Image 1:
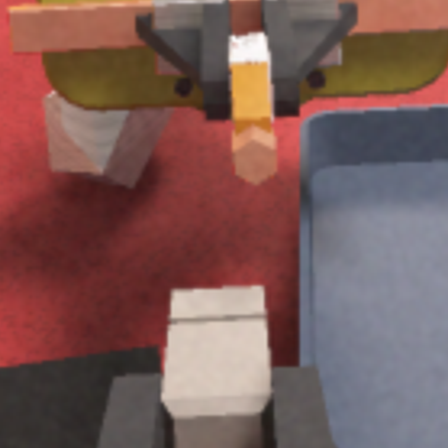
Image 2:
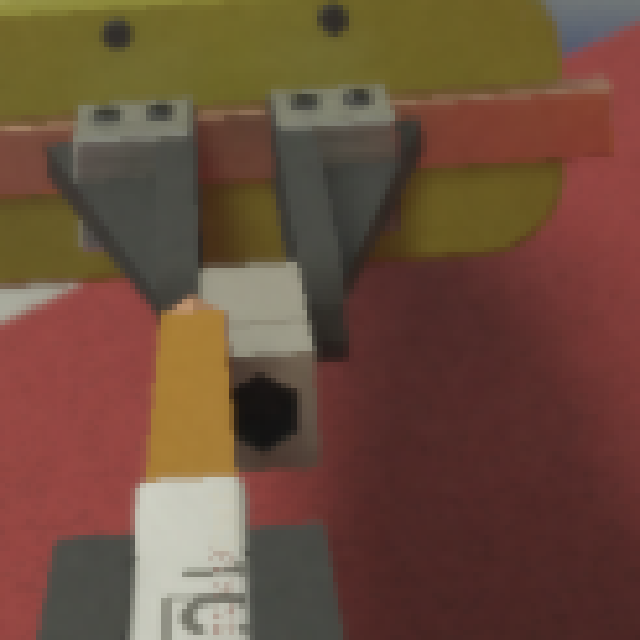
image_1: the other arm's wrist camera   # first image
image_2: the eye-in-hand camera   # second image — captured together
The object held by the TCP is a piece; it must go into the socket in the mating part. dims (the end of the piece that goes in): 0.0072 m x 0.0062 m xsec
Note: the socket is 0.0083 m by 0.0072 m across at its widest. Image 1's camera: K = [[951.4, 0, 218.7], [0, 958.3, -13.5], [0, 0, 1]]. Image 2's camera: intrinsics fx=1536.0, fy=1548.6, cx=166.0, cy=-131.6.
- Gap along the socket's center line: 16 mm
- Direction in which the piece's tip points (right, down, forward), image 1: [-0.01, 0.17, -0.99]
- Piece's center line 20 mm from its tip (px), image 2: (195, 446)
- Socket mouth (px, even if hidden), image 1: (220, 334)
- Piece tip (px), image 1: (255, 162)

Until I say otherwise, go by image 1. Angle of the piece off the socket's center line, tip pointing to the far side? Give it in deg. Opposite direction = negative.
-1
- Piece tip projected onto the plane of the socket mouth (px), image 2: (194, 261)
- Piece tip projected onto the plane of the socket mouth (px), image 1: (259, 208)
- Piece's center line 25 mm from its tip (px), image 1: (251, 109)
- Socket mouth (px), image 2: (261, 413)
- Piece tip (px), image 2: (195, 330)

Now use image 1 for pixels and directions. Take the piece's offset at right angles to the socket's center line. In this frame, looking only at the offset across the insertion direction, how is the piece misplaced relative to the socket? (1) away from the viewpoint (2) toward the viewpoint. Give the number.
2

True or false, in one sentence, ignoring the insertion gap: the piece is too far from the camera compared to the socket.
False, it is not too far from the camera.
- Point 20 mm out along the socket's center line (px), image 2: (273, 522)
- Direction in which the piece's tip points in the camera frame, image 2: [0.02, -0.16, 0.99]
